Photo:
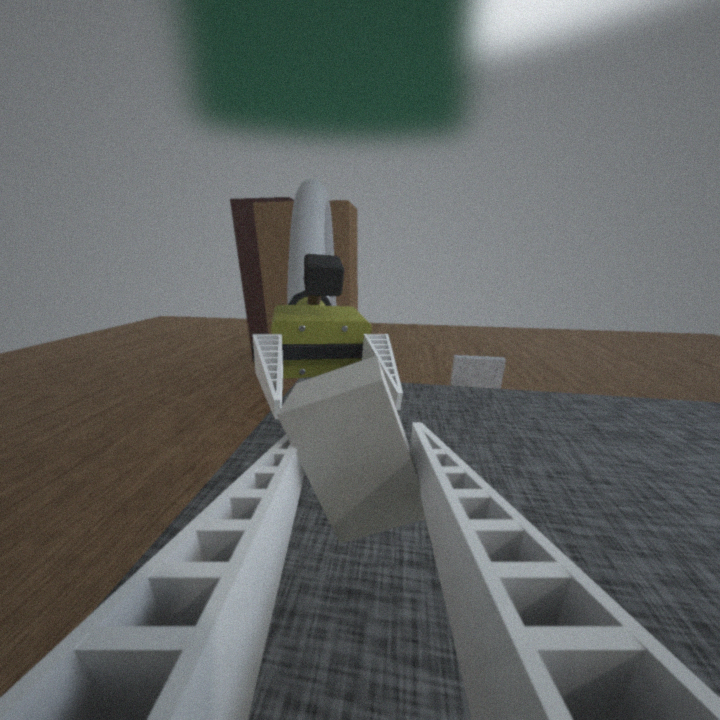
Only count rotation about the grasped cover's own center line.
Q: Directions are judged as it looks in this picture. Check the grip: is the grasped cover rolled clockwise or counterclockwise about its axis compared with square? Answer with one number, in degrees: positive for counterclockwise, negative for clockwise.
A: 20

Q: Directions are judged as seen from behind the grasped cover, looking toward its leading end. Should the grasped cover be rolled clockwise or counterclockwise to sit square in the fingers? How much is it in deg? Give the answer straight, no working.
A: Clockwise, 20°
